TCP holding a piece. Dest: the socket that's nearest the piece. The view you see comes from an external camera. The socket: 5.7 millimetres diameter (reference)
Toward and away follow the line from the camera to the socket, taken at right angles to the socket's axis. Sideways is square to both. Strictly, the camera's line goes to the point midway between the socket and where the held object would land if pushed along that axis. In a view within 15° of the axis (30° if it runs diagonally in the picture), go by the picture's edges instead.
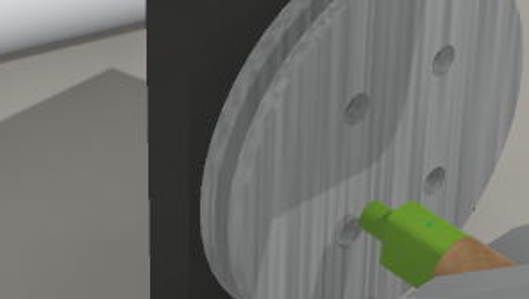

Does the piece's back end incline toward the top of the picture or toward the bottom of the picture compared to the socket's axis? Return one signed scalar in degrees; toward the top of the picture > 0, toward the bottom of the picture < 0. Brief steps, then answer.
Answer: Tip at (369, 214)
10 mm back along its center line: (416, 245)
If it were straight, that would be at (416, 243)
The difference has a component of 1.8 px toward the bottom of the picture
At about 6.49 px/mm, that's 1.8 / 6.49 = 0.3 mm
Its back end leans asin(0.3 / 10) = 2° that way, so its tip points toward the top of the picture
So: -2
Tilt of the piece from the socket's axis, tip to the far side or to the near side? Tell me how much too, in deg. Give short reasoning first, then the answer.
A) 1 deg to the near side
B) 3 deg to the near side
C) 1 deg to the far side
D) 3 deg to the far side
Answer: Tip at (369, 214)
10 mm back along its center line: (416, 245)
If it were straight, that would be at (416, 243)
The difference has a component of 1.5 px to the far side
At about 3.22 px/mm, that's 1.5 / 3.22 = 0.5 mm
Its back end leans asin(0.5 / 10) = 3° that way, so its tip points to the near side
So: B
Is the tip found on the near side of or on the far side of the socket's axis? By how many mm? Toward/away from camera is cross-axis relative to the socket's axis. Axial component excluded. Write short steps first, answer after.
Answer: Tip at (369, 214), socket at (350, 233)
Gap along the axis ≈ 4.1 mm
Pushed straight in, it lands at (350, 202)
Its miss has a component of 16.1 px to the near side
Scale that way ≈ 3.3 px/mm
Offset = 16.1 / 3.3 = 4.9 mm
So: 4.9 mm to the near side
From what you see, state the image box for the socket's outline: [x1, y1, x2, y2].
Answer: [338, 218, 362, 249]
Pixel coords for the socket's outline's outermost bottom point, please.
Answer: (341, 249)
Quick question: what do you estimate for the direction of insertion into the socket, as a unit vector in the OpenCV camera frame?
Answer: [-0.72, -0.35, 0.60]
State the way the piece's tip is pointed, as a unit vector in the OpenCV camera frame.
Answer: [-0.72, -0.39, 0.57]
